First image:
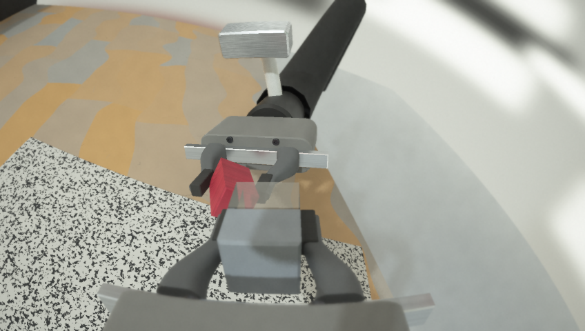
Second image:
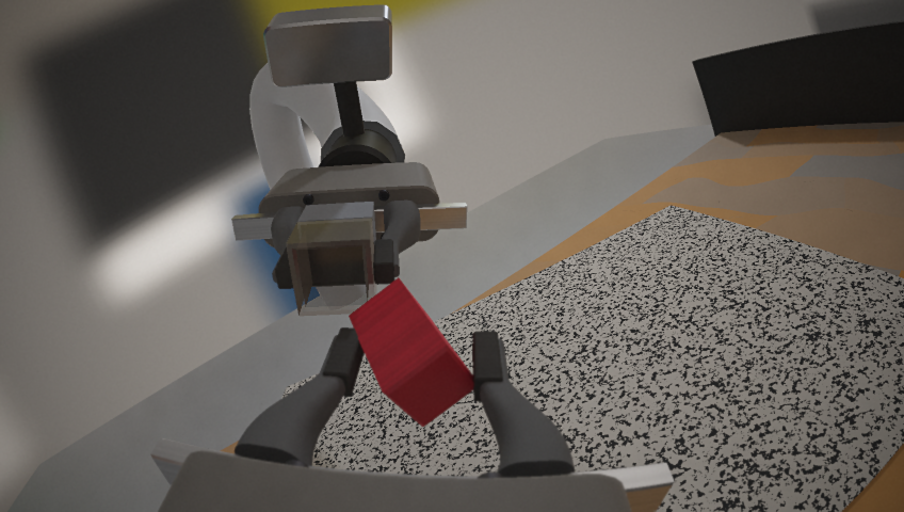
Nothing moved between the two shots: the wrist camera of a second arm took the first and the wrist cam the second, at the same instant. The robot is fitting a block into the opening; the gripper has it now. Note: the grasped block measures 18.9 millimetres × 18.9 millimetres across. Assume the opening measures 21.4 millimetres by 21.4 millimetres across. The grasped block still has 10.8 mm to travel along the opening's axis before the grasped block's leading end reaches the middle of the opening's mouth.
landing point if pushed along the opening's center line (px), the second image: (389, 296)
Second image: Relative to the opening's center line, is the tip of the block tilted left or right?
left
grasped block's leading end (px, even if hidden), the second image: (389, 314)
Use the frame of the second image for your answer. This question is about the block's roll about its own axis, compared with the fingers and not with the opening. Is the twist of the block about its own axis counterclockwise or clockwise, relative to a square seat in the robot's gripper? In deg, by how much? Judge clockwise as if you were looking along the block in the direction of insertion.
counterclockwise, 30°
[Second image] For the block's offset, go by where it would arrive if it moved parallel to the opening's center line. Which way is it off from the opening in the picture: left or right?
Right
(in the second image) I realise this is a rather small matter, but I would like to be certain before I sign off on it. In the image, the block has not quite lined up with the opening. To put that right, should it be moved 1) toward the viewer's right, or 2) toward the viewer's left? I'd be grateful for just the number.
2
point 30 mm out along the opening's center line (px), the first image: (272, 176)
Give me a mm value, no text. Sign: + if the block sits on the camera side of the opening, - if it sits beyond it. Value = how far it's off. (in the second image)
-4
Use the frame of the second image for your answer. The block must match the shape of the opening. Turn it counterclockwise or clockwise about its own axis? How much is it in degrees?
clockwise, 30°
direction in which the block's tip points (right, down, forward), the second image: [-0.42, -0.40, 0.82]
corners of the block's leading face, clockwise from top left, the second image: (351, 314), (396, 279), (424, 314), (382, 346)
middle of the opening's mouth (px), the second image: (332, 279)
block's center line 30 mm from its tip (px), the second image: (425, 374)
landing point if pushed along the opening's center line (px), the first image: (231, 220)
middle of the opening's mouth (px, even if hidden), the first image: (268, 208)
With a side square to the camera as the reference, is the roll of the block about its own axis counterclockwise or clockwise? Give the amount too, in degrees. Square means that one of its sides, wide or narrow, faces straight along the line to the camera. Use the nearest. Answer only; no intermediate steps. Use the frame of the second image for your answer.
counterclockwise, 9°
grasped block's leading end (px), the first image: (235, 207)
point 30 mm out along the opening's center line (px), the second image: (320, 333)
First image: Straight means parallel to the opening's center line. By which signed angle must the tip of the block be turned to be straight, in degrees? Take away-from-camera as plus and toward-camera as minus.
+5°
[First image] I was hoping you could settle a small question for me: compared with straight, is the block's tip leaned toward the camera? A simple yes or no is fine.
Yes
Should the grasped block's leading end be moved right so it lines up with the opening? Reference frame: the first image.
yes
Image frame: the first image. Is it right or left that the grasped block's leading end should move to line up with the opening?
right
